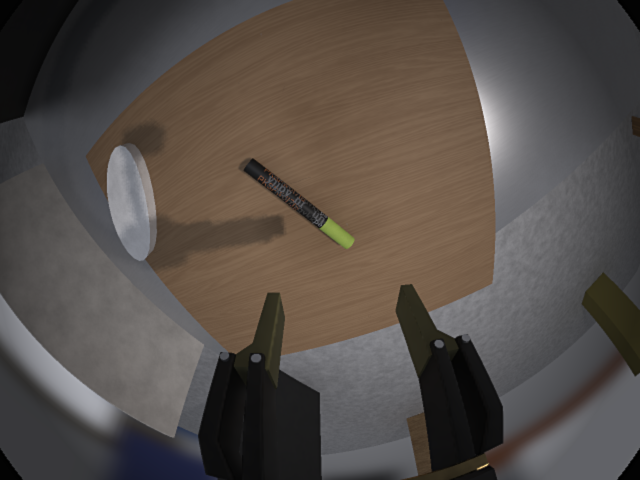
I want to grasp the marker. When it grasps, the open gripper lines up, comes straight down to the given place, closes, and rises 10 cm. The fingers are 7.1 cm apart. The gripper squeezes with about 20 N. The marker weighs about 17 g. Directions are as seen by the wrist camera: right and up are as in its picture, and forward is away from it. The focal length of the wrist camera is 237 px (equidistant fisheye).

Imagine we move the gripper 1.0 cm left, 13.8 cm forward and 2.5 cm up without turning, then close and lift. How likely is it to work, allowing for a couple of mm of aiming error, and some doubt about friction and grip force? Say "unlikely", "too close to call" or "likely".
unlikely

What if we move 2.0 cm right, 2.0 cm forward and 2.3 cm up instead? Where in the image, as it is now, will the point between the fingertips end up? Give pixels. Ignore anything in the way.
[368, 262]

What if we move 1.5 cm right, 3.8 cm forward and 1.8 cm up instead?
[356, 266]

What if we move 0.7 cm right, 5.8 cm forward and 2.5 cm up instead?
[343, 255]

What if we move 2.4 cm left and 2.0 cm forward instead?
[303, 295]

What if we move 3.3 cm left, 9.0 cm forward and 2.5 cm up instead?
[299, 253]

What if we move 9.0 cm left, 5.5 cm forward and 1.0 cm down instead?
[231, 295]

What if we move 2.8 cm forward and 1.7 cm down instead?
[337, 315]
